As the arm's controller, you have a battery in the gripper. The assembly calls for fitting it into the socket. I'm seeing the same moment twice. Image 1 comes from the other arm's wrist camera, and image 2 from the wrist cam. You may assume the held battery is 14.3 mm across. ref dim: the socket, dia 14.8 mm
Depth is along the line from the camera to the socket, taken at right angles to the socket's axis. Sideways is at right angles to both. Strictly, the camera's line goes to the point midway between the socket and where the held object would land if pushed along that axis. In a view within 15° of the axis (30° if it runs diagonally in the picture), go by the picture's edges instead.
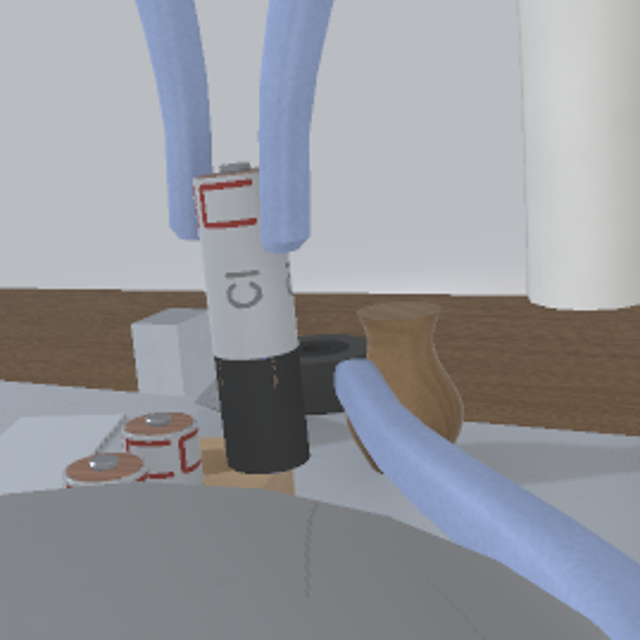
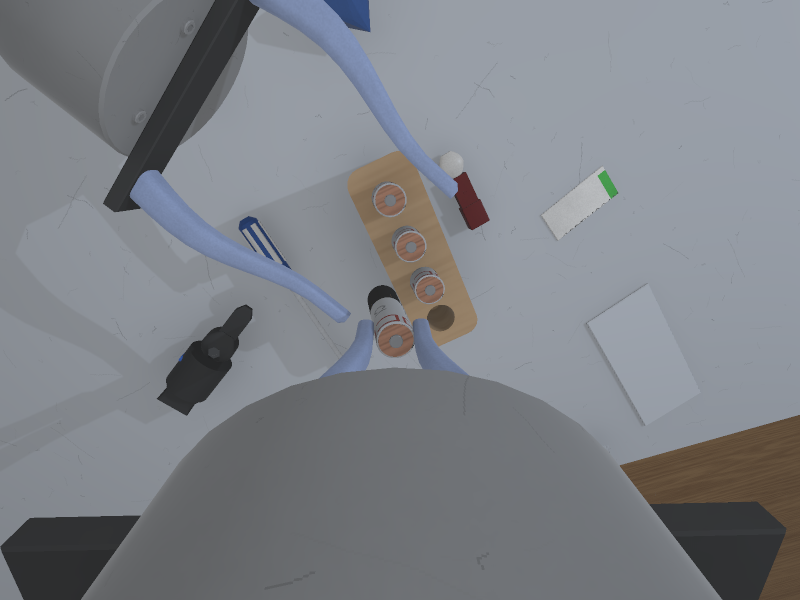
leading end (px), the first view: (268, 461)
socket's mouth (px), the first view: (210, 461)
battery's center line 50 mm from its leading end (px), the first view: (235, 171)
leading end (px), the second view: (382, 299)
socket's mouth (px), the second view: (440, 318)
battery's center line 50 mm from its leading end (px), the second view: (395, 340)
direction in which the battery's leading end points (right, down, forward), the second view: [-0.13, -0.33, 0.94]
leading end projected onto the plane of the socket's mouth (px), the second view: (381, 292)
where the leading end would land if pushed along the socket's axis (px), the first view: (274, 521)
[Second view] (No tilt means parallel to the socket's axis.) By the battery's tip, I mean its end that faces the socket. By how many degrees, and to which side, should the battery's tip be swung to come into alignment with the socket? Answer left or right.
1.9 degrees, right
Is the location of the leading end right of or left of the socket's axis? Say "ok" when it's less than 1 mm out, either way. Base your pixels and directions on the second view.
left
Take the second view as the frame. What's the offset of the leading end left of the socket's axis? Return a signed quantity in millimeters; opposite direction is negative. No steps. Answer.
23.4
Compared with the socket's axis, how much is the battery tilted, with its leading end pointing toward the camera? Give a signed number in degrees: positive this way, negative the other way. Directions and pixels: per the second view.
0.8
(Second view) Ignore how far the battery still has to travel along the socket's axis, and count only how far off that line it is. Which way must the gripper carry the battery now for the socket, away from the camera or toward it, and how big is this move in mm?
Away from the camera, 25.3 mm.
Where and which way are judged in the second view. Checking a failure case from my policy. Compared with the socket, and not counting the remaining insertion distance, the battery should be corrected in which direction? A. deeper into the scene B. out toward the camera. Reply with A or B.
A
